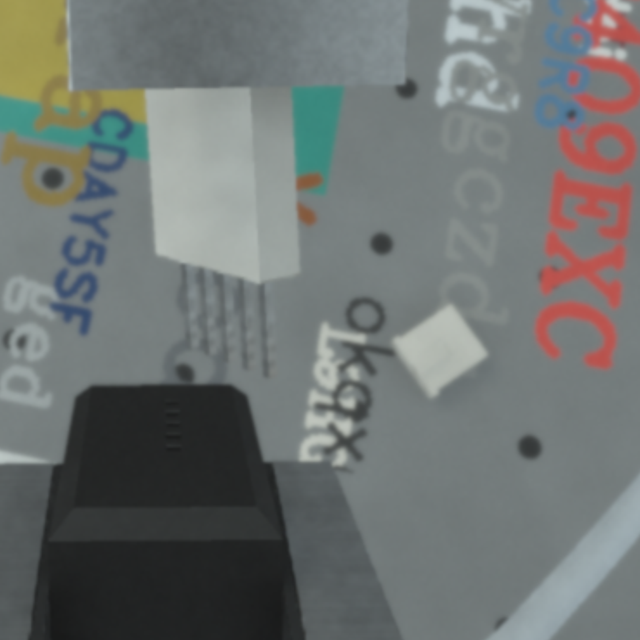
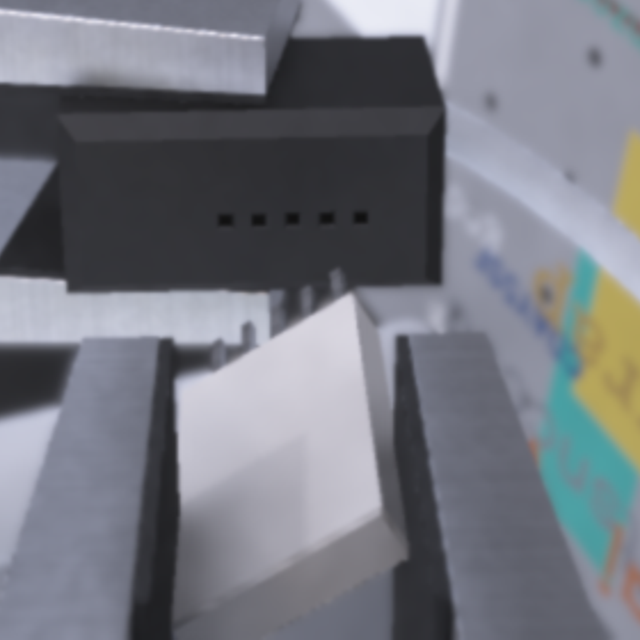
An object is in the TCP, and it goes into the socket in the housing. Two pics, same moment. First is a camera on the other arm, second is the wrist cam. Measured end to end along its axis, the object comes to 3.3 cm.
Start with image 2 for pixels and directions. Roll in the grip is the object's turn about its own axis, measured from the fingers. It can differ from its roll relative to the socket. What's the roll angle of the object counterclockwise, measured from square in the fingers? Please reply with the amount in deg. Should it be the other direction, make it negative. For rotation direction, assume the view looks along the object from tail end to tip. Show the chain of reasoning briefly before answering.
Across its tip, its midline runs from x=215, y=346 to x=342, y=271
Square in the fingers, that would run from x=202, y=310 to x=353, y=307
So it's rolled about 32° counterclockwise
So: 32
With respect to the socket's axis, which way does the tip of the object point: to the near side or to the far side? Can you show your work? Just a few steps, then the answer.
Tip at x=278, y=309
30 mm back along its center line: x=288, y=564
If it were straight, that would be at x=290, y=589
The difference has a component of 24.8 px to the near side
At about 15.15 px/mm, that's 24.8 / 15.15 = 1.6 mm
Its tail end leans asin(1.6 / 30) = 3° that way, so its tip points to the far side
So: Far side
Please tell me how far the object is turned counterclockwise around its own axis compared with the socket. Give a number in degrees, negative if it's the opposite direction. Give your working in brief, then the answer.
Across its tip, its midline runs from x=215, y=346 to x=342, y=271
Matched to the socket, that would run from x=202, y=310 to x=353, y=307
So it's rolled about 32° counterclockwise
So: 32
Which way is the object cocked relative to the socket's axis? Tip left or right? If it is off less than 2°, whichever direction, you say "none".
none
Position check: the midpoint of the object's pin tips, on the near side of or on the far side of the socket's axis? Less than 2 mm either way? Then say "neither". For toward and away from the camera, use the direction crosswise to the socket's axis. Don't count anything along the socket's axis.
Far side
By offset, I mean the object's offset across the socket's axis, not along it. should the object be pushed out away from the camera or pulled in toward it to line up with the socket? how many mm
pulled in toward the camera, 4.3 mm
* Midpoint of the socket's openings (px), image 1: x=172, y=423
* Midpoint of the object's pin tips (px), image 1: x=229, y=361
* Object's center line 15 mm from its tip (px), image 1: x=218, y=166
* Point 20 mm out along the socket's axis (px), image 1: x=170, y=169
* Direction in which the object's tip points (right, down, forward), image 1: [0.07, 0.99, 0.16]
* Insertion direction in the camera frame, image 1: [0.01, 0.99, 0.16]
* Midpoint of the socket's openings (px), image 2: x=293, y=220
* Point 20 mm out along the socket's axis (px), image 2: x=303, y=367
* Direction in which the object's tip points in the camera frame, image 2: [0.00, -0.26, 0.97]
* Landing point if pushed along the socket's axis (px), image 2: x=276, y=272
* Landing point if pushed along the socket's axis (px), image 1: x=229, y=429
